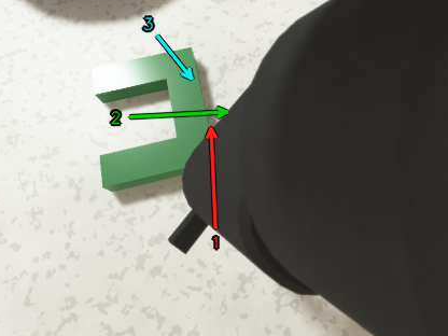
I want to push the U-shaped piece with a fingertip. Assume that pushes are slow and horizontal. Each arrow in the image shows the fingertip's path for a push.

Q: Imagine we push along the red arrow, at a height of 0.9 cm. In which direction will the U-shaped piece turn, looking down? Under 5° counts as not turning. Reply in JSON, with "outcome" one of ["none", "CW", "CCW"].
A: {"outcome": "CCW"}
